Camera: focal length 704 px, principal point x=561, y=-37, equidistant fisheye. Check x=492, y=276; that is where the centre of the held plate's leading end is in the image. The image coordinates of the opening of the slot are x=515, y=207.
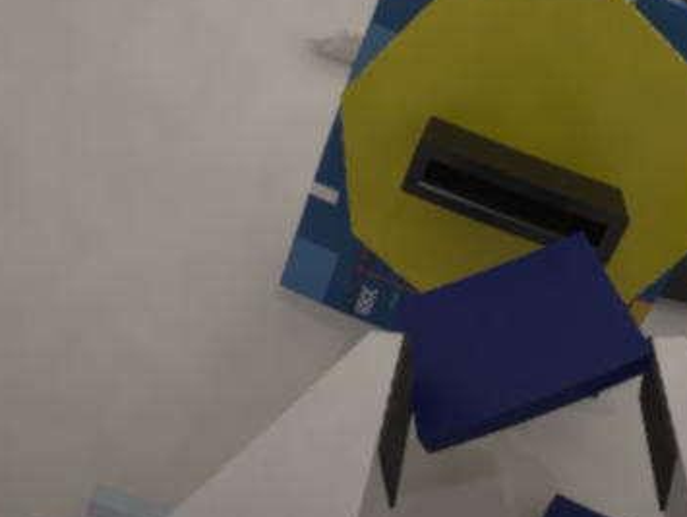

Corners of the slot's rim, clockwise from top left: x=430, y=159, x=609, y=227, x=598, y=249, x=420, y=182
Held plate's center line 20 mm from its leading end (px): x=515, y=341
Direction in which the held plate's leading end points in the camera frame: [-0.28, -0.20, 0.94]
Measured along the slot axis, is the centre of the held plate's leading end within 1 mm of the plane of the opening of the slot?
No
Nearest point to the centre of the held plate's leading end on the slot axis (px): x=513, y=238
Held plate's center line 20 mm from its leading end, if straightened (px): x=486, y=334
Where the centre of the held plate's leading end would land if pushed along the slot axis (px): x=496, y=242
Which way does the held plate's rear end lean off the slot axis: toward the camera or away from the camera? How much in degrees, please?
Away, 4 degrees
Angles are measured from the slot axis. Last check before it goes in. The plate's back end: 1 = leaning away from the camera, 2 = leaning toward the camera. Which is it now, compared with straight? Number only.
1
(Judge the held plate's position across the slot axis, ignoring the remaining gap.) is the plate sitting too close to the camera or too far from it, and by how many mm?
too far from the camera, 9.1 mm
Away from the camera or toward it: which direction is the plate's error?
Away from the camera.
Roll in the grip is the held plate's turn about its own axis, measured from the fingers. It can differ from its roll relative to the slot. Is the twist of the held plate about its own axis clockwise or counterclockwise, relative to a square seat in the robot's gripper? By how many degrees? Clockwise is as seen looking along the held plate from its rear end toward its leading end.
Counterclockwise, 18 degrees
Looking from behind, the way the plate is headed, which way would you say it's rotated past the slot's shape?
Counterclockwise.
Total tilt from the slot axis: 15 degrees
